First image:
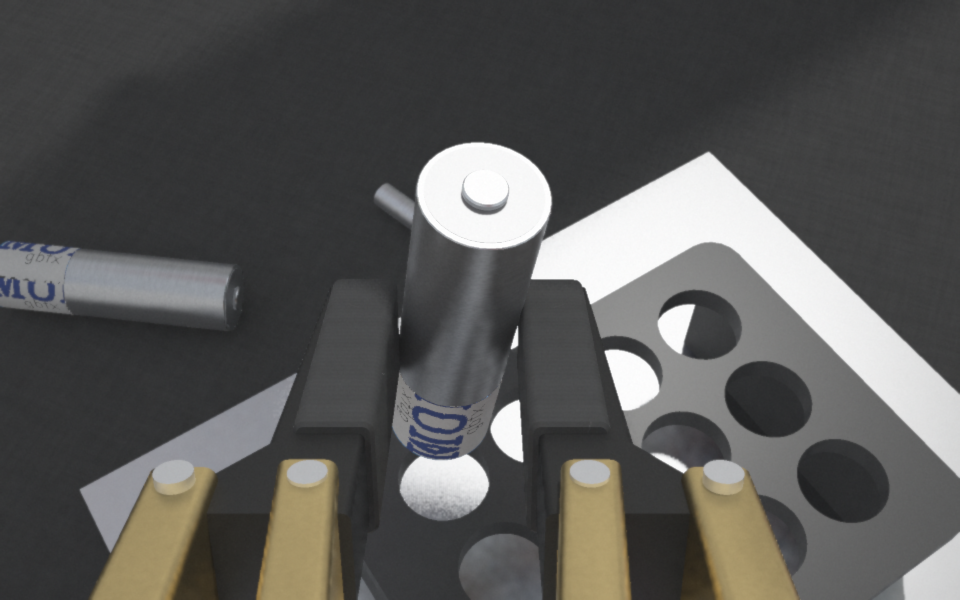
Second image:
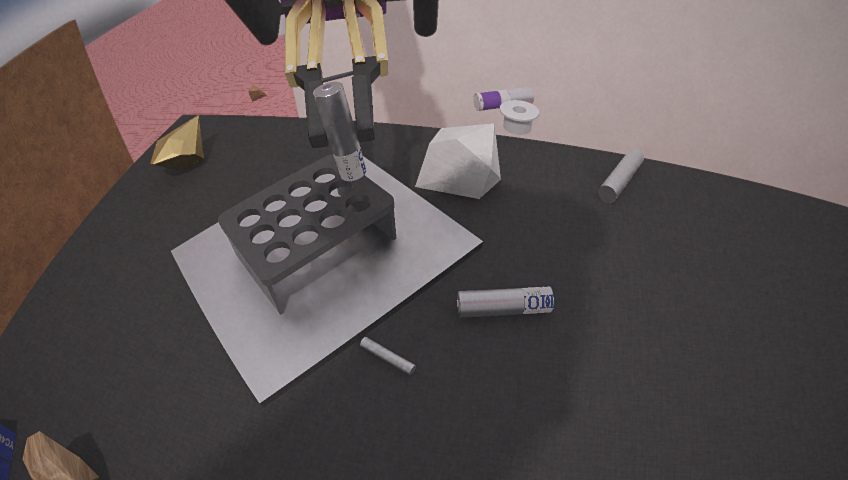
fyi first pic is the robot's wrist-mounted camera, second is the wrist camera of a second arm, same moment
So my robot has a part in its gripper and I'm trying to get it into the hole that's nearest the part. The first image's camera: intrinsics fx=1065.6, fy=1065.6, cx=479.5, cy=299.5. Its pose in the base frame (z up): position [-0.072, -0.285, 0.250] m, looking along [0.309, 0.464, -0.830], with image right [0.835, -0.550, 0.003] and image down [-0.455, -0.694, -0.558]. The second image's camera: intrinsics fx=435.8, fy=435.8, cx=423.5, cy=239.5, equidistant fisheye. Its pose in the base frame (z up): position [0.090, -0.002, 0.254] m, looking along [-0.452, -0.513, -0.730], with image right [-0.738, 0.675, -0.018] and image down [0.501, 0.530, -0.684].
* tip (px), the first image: (439, 416)
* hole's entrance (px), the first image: (443, 477)
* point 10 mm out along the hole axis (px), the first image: (442, 456)
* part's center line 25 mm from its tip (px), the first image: (453, 346)
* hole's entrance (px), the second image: (358, 202)
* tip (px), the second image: (353, 172)
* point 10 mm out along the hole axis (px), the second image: (356, 192)
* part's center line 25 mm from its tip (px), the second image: (344, 142)
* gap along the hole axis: 27.1 mm
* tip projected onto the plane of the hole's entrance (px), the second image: (358, 202)
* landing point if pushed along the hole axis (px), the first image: (443, 477)
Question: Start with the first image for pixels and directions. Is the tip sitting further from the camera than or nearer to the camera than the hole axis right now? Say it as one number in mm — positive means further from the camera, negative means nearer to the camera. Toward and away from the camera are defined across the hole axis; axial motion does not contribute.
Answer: -0.1
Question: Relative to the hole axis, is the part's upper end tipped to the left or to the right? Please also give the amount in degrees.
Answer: 7° right
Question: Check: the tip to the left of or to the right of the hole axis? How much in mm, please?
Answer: 0.1 mm left
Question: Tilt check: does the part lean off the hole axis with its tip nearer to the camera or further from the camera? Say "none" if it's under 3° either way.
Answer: none
